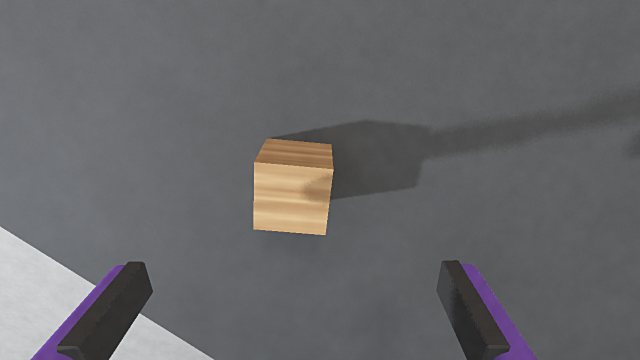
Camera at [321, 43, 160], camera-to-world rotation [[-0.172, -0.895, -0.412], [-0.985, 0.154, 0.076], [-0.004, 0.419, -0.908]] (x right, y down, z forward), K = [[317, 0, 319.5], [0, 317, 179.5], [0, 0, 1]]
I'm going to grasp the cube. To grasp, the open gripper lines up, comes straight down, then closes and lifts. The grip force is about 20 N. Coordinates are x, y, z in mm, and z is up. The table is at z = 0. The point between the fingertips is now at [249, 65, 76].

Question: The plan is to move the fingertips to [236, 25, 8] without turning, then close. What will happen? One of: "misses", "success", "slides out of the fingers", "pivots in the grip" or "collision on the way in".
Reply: collision on the way in

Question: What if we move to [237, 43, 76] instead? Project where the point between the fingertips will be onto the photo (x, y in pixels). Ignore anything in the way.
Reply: [362, 293]

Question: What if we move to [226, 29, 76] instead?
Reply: [404, 311]

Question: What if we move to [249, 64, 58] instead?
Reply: [299, 244]

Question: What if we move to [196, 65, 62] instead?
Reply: [320, 345]
